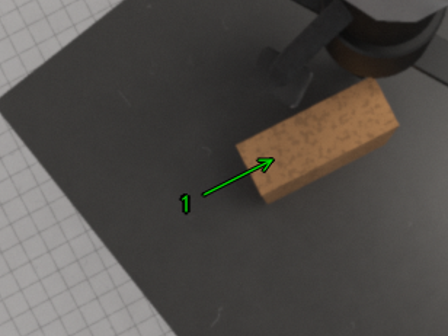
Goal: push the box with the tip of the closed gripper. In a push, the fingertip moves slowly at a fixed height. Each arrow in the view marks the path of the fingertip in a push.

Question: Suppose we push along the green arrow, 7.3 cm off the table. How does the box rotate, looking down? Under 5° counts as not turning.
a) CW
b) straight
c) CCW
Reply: b

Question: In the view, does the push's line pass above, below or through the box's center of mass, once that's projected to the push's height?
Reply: Through it

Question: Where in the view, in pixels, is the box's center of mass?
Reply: (316, 144)

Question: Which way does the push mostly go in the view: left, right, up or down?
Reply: right
